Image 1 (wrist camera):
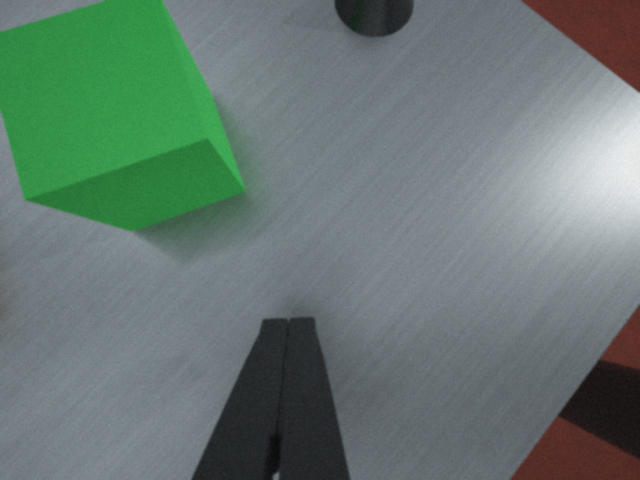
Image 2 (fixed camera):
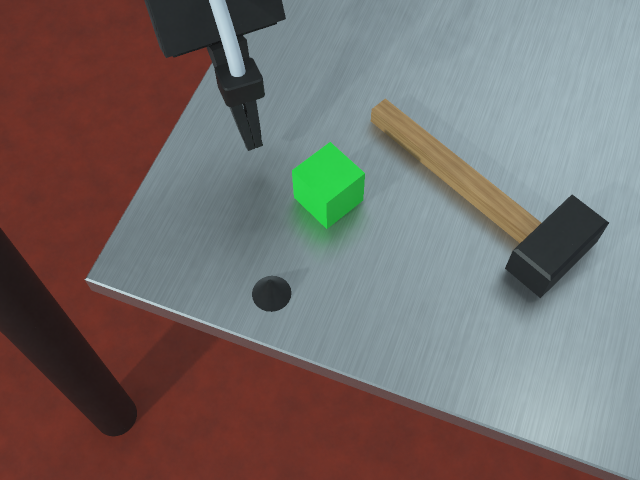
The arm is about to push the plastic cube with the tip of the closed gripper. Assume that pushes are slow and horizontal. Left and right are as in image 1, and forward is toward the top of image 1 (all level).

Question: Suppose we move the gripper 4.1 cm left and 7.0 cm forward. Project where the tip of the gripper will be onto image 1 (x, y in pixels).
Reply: (177, 130)

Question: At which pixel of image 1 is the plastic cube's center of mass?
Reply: (140, 130)

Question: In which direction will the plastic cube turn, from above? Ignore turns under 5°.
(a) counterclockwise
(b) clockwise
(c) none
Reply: a

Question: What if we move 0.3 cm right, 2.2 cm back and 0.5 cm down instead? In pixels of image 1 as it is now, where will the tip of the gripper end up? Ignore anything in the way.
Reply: (298, 396)

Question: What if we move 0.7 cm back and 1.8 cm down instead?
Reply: (292, 343)

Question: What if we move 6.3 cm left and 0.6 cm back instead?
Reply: (94, 350)

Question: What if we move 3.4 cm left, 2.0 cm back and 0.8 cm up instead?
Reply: (170, 405)
